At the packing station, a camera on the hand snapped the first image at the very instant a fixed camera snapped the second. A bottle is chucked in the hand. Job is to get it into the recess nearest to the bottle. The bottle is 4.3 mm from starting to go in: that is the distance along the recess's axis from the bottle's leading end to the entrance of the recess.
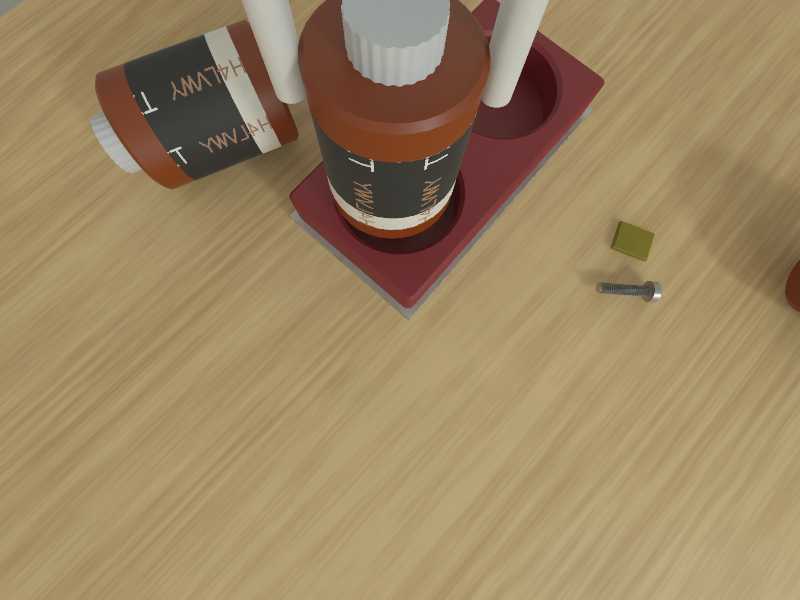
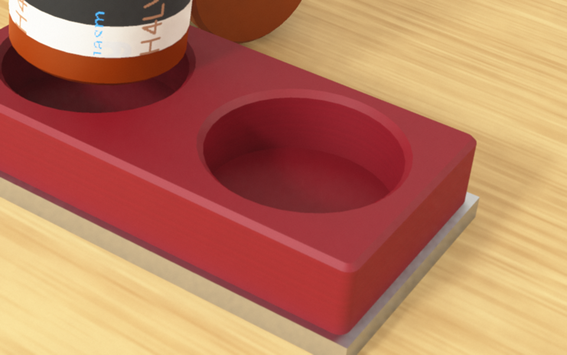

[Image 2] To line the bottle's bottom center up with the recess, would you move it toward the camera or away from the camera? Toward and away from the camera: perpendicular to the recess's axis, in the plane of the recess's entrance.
Toward
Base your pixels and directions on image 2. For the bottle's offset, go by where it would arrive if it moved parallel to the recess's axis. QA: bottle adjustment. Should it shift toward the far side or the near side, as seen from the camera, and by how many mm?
Near side, 4 mm
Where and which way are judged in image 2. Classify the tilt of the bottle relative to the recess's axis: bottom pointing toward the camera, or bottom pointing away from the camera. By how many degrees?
Away, 1 degree
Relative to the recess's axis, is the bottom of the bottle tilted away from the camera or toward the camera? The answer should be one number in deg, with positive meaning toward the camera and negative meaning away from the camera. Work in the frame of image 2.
-1
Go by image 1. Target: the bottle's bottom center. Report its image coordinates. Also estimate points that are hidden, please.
(391, 184)
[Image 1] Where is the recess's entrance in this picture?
(399, 190)
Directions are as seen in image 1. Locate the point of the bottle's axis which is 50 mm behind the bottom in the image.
(393, 106)
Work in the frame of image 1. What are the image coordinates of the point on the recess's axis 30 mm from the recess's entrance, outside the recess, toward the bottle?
(400, 156)
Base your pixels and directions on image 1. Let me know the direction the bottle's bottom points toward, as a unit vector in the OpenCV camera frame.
[-0.03, 0.26, 0.97]
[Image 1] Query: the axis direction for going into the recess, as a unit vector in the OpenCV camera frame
[-0.02, 0.18, 0.98]
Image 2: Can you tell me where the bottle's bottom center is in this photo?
(98, 41)
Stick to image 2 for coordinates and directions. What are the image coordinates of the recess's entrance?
(96, 58)
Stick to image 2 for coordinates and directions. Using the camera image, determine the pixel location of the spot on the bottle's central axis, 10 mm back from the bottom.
(100, 13)
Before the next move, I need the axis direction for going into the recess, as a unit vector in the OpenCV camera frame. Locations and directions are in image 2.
[-0.07, 0.81, 0.59]
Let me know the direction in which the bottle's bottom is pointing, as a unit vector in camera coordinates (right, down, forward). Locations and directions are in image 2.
[-0.15, 0.80, 0.58]
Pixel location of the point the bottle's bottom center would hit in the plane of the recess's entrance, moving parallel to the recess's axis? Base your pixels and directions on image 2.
(98, 52)
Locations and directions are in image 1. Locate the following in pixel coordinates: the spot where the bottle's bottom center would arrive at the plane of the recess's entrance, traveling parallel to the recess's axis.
(391, 188)
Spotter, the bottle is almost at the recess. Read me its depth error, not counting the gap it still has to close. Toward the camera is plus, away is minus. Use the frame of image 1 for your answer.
-1 mm
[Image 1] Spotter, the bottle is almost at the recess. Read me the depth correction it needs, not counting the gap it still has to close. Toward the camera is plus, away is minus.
+1 mm
